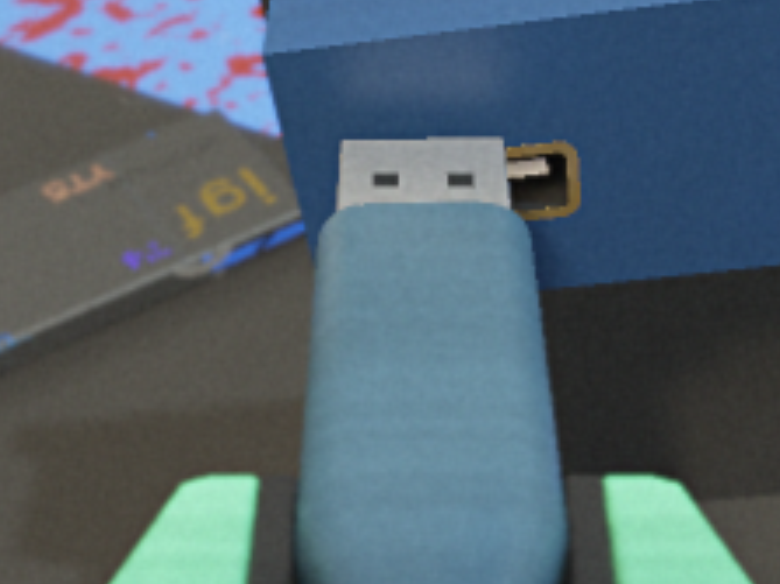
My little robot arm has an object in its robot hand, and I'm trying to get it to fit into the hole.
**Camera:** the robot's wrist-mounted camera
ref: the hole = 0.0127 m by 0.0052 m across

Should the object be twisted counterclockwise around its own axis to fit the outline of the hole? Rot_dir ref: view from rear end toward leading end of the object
yes

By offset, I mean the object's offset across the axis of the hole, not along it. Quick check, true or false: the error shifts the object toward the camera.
True

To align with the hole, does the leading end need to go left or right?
right

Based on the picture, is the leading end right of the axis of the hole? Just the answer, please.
no

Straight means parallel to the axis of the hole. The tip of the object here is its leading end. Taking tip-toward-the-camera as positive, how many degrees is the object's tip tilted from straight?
-2 degrees

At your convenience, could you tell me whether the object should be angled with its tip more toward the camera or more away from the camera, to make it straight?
Toward

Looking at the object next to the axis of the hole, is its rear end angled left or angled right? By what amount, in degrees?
right, 1 degree
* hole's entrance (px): (486,188)
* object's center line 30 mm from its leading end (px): (428,442)
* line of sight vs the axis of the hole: 35 degrees
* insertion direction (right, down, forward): [0.00, -0.71, 0.70]
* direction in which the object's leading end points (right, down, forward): [-0.02, -0.69, 0.73]
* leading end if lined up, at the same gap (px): (487,209)
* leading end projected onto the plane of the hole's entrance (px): (422,143)
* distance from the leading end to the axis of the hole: 7 mm
